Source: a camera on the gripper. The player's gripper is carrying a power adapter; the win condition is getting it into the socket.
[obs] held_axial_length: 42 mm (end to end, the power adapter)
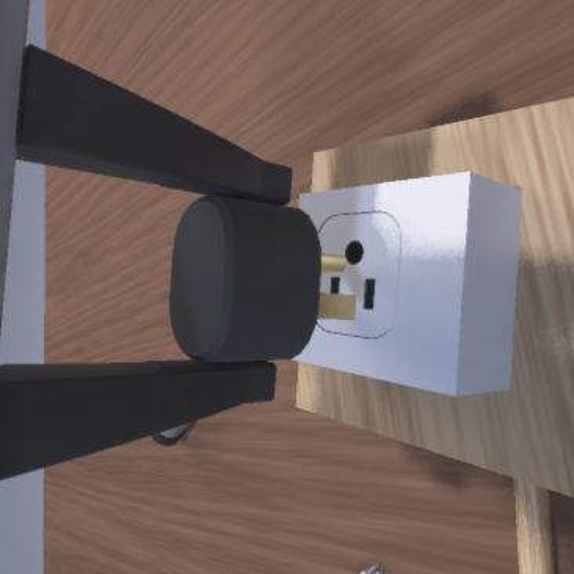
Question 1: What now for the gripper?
Swing the power adapter's back end 7 degrees towards the camera, pivoting on its tip. Shift the power adapter 3.6 mm up in the image. Then guide it straight in.

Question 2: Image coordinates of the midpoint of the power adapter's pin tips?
(340, 286)

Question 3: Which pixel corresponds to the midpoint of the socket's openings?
(352, 273)

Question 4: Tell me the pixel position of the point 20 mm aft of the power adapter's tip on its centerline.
(277, 282)

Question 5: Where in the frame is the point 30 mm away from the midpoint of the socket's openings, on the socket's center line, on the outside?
(267, 264)

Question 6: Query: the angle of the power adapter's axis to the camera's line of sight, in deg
50

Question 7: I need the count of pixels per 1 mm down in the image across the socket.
3.6

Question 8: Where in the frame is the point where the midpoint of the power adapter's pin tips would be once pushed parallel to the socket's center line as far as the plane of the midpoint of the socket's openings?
(352, 287)
